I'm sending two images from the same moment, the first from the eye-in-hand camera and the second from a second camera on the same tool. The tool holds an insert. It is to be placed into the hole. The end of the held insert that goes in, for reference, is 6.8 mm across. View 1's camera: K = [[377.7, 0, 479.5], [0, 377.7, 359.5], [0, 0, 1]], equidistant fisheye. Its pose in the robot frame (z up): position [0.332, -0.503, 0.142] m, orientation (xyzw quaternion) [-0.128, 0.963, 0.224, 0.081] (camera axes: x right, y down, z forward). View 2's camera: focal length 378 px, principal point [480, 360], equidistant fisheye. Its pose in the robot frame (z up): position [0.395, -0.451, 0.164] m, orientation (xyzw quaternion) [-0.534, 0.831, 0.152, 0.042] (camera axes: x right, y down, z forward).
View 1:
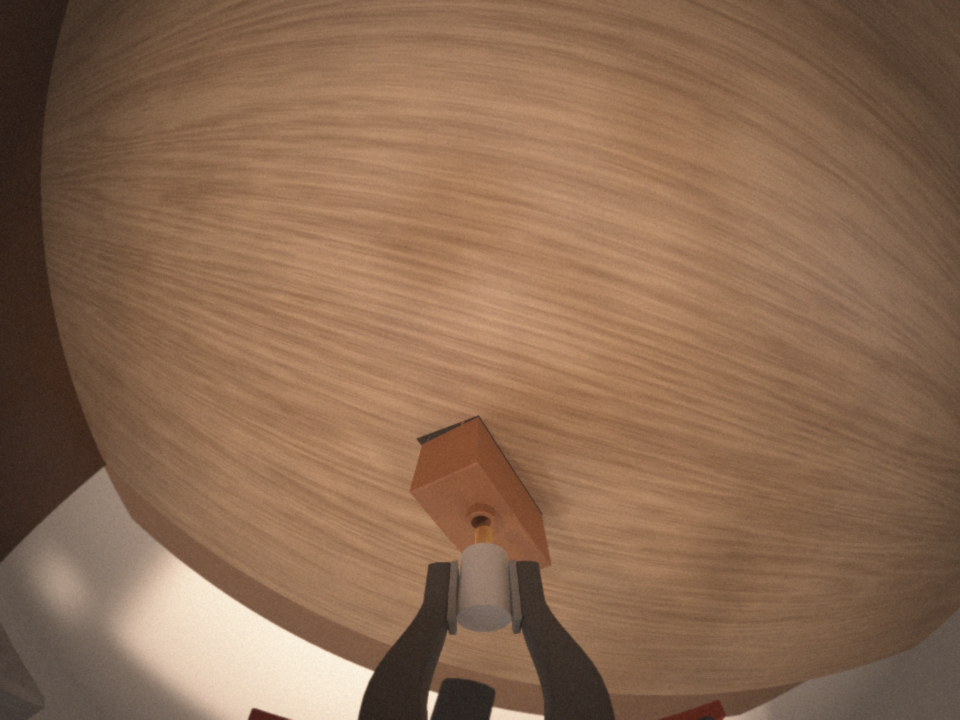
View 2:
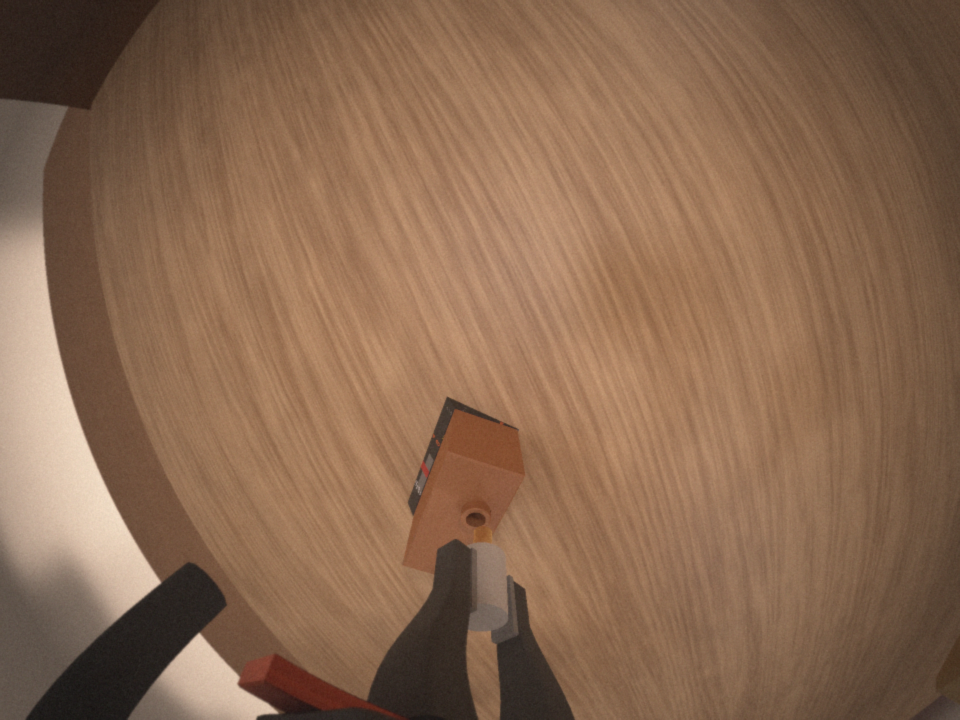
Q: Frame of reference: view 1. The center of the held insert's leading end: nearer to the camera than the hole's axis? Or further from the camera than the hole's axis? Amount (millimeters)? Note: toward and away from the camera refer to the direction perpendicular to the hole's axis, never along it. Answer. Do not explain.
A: nearer, 3 mm

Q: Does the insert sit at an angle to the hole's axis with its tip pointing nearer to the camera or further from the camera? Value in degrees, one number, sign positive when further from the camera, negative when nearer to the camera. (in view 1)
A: -1
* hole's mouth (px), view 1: [480, 523]
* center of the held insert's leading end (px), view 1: [484, 531]
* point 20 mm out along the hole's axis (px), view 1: [480, 559]
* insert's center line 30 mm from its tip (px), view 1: [484, 594]
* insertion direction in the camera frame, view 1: [0.00, -0.31, 0.95]
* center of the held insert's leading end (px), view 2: [482, 532]
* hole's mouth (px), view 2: [475, 520]
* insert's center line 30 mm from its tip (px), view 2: [481, 594]
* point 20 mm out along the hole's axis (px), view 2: [474, 556]
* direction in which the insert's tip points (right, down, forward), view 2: [0.02, -0.30, 0.95]
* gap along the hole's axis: 8 mm
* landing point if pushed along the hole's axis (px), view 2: [482, 519]
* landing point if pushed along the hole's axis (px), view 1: [484, 518]

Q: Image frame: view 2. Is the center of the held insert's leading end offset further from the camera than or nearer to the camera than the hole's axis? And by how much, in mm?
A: nearer, 1 mm
